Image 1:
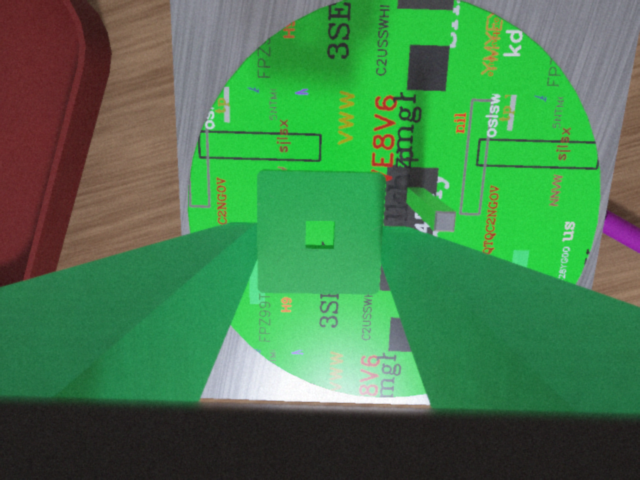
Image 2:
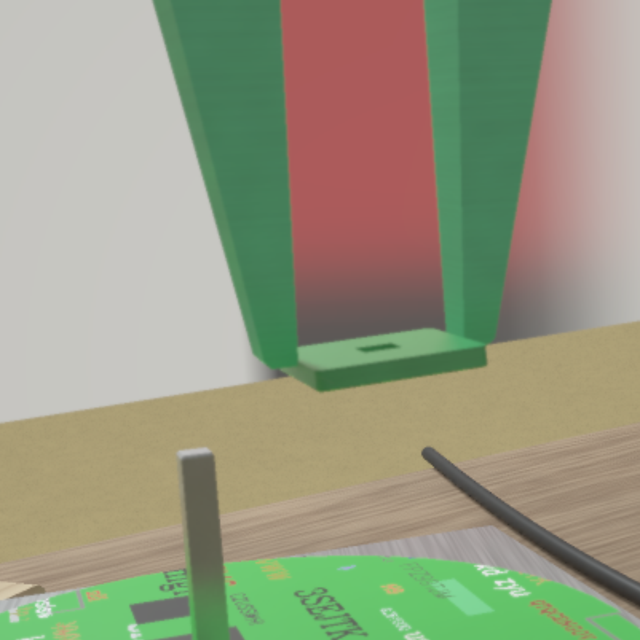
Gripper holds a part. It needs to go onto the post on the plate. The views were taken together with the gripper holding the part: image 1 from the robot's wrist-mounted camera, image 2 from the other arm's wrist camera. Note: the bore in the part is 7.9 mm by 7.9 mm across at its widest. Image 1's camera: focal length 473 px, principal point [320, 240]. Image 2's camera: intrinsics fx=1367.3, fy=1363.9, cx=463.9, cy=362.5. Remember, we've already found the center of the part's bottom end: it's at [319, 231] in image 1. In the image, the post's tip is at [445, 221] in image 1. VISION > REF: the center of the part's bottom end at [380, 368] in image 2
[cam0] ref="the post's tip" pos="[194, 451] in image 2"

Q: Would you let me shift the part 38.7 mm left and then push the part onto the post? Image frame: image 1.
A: No. That move goes the wrong way. Tilt the part's back end 2.4° left, pivoting on its leading end. Move the part 38.7 mm right. Then slide it straight on.
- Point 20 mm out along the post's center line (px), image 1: [464, 238]
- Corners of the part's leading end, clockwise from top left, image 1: [258, 168], [383, 171], [376, 289], [258, 287]
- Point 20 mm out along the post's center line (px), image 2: [186, 349]
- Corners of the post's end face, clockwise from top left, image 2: [178, 450], [206, 447], [211, 452], [183, 455]
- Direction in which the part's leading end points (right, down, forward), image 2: [0.09, 0.98, 0.16]
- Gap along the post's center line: 12.2 mm
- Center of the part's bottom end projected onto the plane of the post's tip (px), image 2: [384, 427]
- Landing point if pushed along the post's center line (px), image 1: [319, 222]
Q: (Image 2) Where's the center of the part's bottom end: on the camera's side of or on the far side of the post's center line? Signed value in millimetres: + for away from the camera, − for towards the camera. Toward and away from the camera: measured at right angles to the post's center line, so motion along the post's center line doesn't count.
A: +9.4
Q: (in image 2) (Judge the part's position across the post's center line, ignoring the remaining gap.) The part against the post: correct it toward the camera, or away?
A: toward the camera
